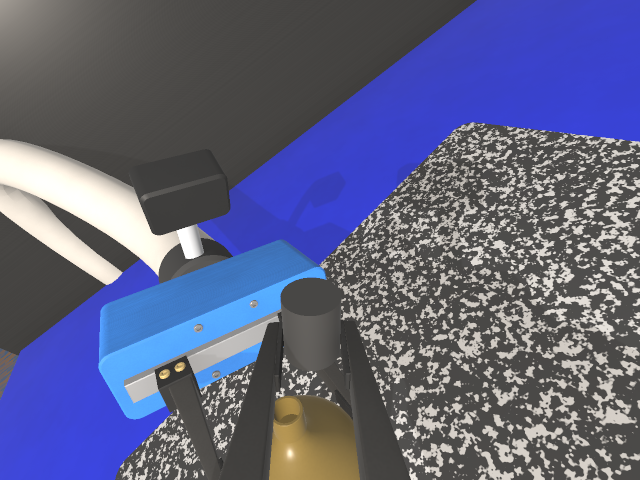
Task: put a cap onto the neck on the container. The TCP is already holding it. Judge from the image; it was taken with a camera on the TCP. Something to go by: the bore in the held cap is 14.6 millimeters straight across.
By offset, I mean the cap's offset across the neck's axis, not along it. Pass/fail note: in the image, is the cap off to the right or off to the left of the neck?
Off to the right
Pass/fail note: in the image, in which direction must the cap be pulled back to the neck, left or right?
Left
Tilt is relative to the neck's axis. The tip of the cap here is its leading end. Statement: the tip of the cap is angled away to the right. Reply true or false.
false
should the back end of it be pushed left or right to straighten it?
left
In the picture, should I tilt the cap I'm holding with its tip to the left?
No
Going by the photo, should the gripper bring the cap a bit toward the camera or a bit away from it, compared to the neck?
A bit toward the camera, 0.6 mm.
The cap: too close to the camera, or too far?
Too far
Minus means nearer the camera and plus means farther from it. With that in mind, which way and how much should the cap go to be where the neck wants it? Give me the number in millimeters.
-0.6 mm
